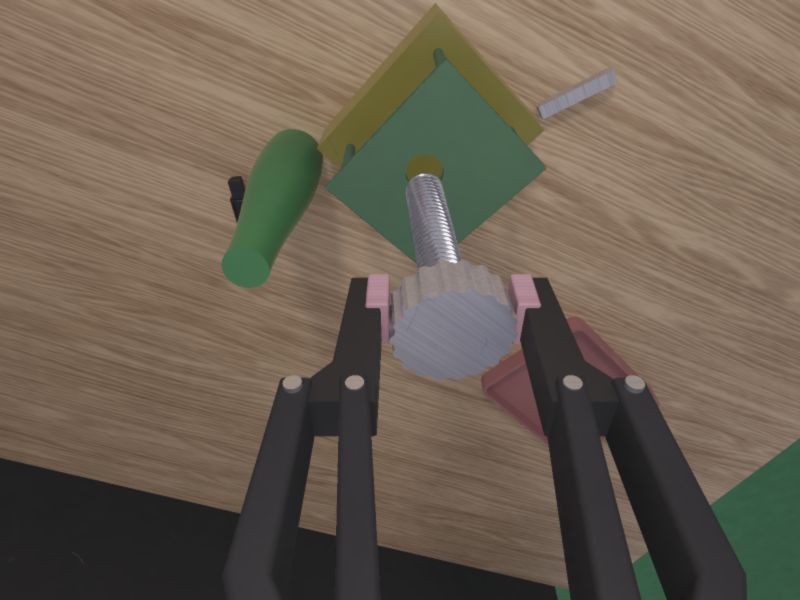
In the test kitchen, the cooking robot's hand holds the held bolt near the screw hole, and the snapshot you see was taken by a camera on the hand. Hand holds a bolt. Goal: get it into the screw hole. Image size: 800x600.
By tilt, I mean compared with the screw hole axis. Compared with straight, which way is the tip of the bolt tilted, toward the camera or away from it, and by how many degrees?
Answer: Toward the camera, 6°
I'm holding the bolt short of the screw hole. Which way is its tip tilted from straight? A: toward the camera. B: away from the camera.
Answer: A
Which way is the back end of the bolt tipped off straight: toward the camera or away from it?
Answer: The back end is tipped away from the camera.
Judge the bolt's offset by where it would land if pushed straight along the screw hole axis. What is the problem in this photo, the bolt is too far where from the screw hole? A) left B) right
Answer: A
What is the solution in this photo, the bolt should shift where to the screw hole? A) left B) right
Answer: B
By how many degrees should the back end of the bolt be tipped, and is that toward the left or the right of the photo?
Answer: 3°, toward the left.
